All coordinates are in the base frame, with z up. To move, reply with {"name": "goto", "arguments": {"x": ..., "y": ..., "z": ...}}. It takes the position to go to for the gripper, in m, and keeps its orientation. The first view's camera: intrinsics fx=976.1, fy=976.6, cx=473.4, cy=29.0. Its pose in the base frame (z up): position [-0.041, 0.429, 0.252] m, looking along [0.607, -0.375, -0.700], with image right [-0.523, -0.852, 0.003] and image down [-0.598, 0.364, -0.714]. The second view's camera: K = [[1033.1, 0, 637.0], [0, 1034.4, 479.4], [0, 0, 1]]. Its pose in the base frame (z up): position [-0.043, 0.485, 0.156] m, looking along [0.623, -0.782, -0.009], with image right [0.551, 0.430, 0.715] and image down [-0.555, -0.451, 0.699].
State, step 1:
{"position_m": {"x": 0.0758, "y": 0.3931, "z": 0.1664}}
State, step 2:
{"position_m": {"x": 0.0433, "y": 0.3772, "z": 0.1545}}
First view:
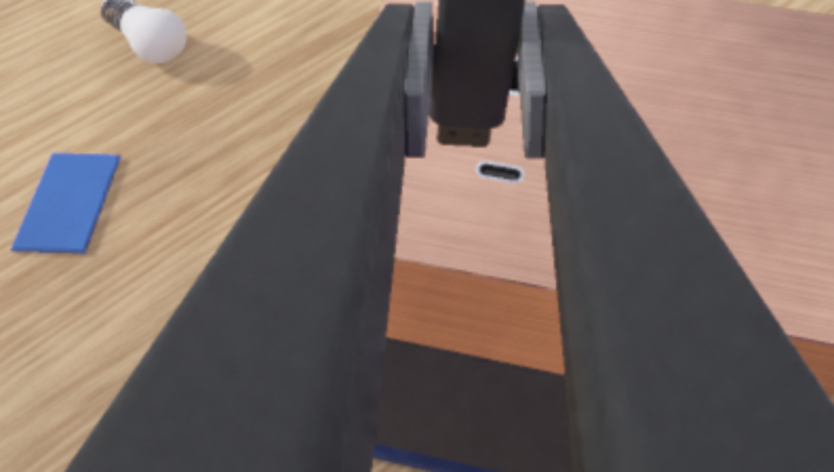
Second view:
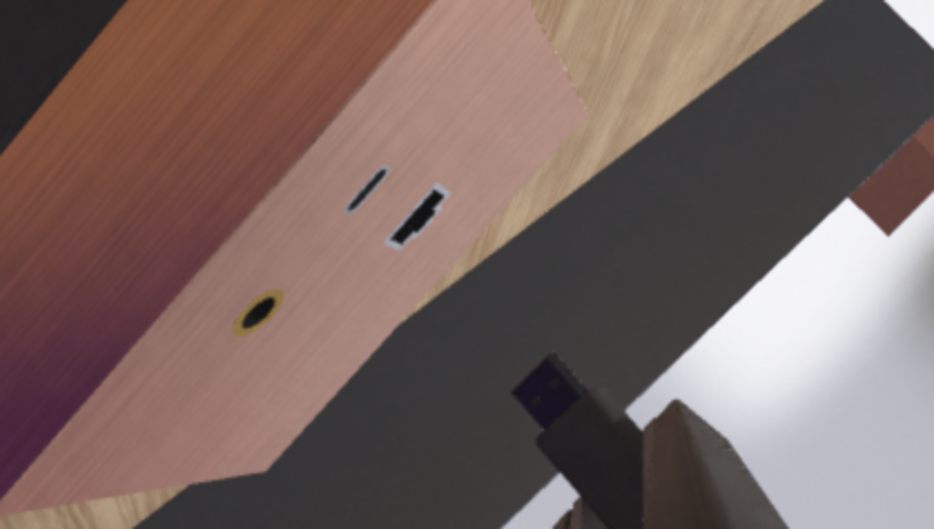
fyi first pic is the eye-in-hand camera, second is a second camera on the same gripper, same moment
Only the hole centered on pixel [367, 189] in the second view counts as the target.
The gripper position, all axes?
{"x": 0.0433, "y": 0.3772, "z": 0.1545}
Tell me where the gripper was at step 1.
{"x": 0.0758, "y": 0.3931, "z": 0.1664}
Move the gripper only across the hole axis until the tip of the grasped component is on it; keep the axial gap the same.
{"name": "goto", "arguments": {"x": 0.0622, "y": 0.3573, "z": 0.1545}}
